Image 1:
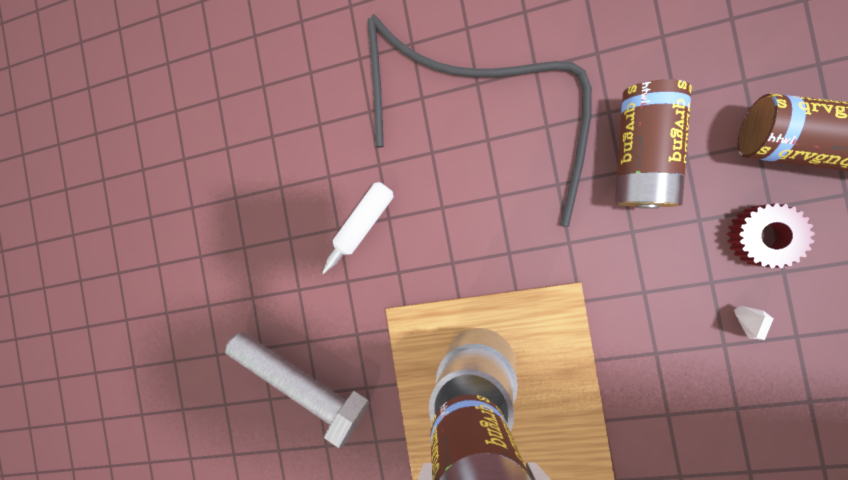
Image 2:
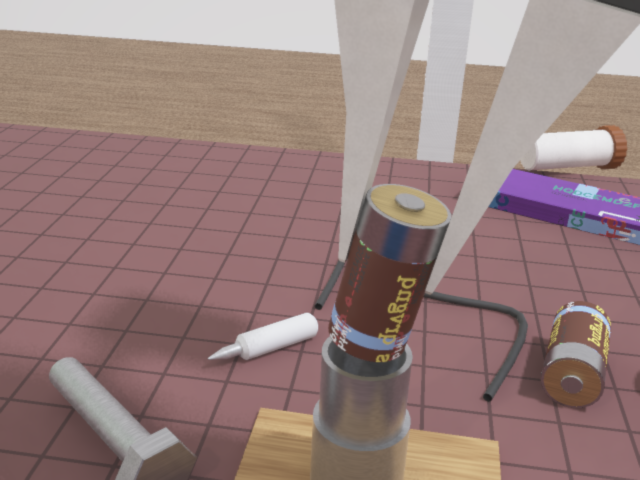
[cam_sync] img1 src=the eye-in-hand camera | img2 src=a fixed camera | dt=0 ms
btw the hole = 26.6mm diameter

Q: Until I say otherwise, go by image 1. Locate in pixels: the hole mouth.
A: (470, 411)

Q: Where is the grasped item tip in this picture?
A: (469, 432)

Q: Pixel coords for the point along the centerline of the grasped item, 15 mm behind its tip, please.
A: (474, 456)

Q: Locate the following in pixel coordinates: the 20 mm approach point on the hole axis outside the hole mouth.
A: (465, 438)

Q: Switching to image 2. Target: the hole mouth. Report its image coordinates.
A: (367, 352)

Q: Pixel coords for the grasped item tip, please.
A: (366, 336)

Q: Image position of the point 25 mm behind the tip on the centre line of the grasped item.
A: (386, 273)

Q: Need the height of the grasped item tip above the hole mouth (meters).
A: 0.0088

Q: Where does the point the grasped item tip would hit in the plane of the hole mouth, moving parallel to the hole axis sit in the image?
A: (364, 358)

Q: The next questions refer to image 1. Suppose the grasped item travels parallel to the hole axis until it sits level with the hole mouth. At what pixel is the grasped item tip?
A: (471, 420)

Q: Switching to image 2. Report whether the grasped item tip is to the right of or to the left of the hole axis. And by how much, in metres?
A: 0.0006 m left

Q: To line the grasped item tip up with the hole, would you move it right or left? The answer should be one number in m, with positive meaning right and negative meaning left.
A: 0.0006

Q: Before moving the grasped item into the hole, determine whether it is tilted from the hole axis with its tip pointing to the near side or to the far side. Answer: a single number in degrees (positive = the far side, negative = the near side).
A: 2

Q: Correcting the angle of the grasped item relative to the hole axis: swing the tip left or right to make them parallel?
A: right

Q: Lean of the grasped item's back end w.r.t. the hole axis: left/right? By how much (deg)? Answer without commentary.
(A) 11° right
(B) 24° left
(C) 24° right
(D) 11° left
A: A

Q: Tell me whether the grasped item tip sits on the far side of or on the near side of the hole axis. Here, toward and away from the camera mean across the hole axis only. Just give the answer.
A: near side
